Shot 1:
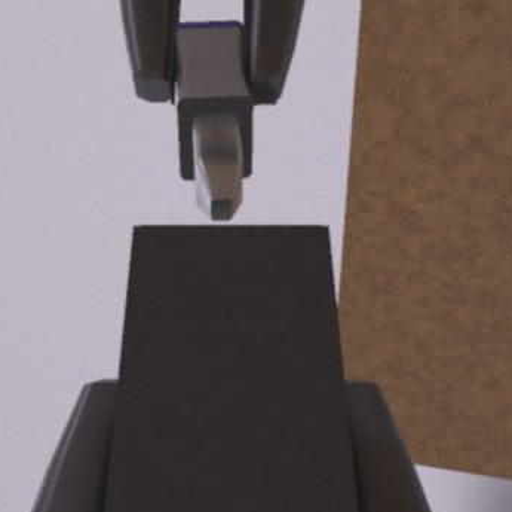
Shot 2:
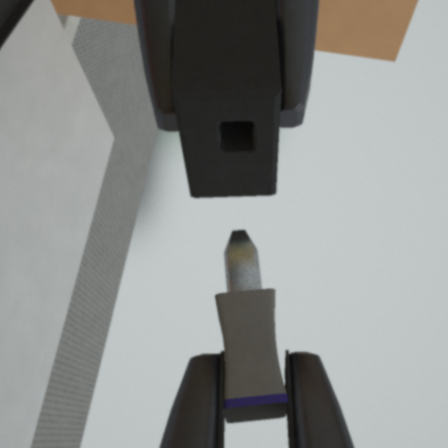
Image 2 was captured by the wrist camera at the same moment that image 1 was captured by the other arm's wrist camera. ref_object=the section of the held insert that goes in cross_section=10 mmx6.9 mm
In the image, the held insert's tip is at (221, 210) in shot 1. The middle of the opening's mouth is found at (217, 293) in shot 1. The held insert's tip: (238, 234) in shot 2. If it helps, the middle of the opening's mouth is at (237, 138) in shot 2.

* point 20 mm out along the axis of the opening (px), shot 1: (219, 177)
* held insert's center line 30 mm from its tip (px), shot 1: (211, 84)
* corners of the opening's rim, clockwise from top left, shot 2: (218, 122), (254, 121), (254, 152), (220, 153)
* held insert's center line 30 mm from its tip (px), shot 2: (252, 378)
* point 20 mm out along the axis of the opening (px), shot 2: (239, 218)
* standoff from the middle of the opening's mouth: 20.1 mm
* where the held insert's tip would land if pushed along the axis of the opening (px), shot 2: (236, 156)
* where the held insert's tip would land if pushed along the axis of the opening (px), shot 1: (220, 326)
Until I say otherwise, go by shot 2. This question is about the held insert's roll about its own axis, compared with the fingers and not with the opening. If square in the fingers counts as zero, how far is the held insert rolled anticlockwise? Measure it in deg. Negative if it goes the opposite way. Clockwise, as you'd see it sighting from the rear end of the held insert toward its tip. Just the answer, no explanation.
0
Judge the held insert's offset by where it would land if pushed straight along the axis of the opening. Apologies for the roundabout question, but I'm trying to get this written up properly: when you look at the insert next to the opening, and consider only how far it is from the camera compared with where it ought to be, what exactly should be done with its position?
Move it closer to the camera
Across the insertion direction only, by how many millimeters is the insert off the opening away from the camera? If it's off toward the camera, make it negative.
+6.6 mm
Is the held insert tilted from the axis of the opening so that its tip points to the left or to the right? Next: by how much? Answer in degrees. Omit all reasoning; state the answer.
left, 4 degrees
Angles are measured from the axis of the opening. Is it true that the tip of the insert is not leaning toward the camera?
No
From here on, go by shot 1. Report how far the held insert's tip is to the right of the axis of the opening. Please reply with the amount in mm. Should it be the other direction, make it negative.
+0.4
